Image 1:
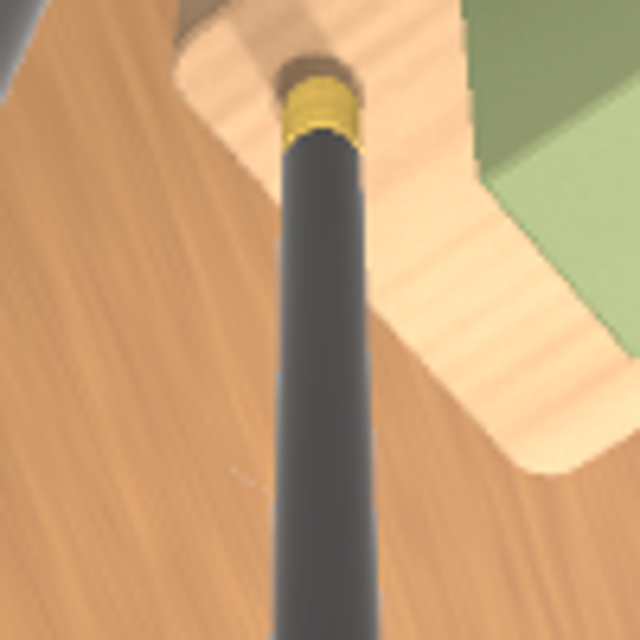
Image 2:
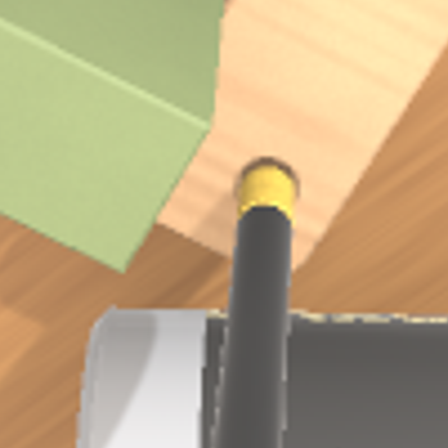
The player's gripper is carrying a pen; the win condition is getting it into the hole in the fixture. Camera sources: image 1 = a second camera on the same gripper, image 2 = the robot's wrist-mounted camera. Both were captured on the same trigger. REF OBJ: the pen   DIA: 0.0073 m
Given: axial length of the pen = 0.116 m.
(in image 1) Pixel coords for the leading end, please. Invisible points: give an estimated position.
(321, 107)
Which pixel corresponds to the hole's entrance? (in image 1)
(316, 96)
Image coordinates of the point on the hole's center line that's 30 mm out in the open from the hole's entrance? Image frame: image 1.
(311, 260)
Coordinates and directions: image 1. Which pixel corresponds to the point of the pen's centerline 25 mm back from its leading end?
(322, 237)
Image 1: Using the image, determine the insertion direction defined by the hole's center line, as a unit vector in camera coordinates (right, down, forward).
[0.01, -0.42, 0.91]
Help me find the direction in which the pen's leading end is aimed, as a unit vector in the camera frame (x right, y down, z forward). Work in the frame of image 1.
[-0.01, -0.40, 0.92]
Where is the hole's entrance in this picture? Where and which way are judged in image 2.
(266, 187)
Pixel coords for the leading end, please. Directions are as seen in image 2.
(267, 188)
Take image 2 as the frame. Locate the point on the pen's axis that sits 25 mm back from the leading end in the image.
(260, 281)
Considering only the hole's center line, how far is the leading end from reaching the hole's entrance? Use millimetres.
1.4 mm
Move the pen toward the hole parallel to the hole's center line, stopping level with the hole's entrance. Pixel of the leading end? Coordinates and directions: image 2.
(267, 183)
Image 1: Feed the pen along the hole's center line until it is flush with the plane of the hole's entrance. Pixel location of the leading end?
(321, 100)
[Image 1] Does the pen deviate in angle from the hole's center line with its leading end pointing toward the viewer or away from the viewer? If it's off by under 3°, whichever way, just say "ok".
ok
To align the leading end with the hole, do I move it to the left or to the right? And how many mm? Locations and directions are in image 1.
0.5 mm left
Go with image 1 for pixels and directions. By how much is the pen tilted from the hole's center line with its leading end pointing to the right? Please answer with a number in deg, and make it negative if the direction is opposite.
-1
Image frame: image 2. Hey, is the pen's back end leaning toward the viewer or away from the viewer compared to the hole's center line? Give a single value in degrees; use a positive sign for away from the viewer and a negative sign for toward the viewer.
0
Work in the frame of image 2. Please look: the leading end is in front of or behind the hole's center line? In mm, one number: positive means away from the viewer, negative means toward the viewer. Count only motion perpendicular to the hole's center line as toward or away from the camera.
-0.6
